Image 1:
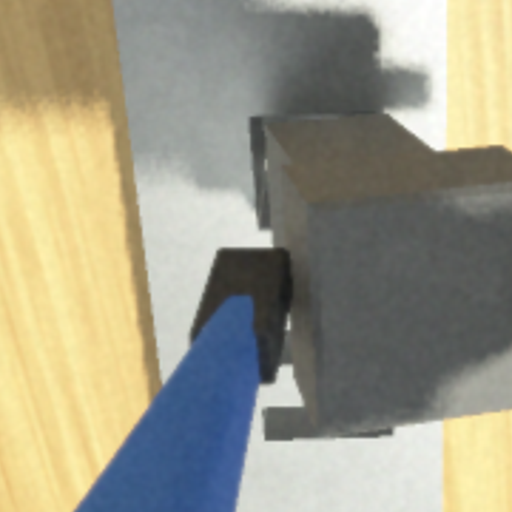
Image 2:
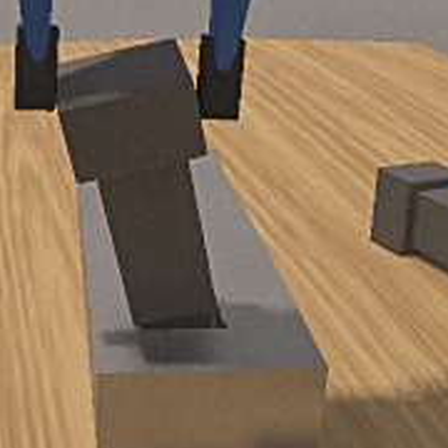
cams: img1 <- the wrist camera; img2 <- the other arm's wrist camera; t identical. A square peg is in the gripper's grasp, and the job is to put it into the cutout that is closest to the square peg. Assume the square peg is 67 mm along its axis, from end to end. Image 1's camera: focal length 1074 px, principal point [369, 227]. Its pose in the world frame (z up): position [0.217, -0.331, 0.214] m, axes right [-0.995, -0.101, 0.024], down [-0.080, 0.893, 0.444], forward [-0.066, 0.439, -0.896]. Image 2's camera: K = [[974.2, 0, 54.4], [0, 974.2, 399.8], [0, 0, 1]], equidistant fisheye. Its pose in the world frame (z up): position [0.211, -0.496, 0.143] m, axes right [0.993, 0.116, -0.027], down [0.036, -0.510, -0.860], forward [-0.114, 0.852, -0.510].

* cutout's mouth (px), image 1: [316, 173]
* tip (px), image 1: [329, 178]
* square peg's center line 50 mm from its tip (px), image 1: [402, 268]
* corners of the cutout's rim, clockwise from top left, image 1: [250, 118], [376, 114], [378, 226], [259, 230]
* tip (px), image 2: [170, 294]
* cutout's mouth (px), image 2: [178, 309]
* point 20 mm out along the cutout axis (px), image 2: [180, 242]
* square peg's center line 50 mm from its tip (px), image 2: [133, 130]
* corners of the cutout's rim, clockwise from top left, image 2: [134, 293], [213, 291], [226, 327], [140, 329]
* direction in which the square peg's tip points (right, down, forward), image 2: [0.24, 0.75, 0.61]
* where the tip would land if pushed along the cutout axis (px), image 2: [169, 311]
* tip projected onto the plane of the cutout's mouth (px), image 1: [329, 167]
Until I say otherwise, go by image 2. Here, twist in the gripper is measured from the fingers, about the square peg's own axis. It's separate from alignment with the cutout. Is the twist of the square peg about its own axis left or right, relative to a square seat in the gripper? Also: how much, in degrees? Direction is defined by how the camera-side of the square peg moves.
right, 1°
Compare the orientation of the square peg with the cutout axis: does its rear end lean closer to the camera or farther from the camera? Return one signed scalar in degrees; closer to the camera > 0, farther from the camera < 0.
10
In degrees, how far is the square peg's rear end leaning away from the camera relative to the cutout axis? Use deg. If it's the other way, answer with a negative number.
-10
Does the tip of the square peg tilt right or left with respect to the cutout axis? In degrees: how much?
right, 12°
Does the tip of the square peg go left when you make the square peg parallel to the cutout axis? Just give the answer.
yes
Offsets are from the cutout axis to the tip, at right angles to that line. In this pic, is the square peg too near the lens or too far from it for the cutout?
Too near
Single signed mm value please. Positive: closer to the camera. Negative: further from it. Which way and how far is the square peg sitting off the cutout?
1.6
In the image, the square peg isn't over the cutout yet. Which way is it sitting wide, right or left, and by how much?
Left, 2.4 mm
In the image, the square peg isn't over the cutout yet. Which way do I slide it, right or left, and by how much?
Right, 2.4 mm
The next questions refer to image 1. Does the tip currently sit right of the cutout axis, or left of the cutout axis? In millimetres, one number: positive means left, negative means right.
-2.5
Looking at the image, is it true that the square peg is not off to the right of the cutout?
No
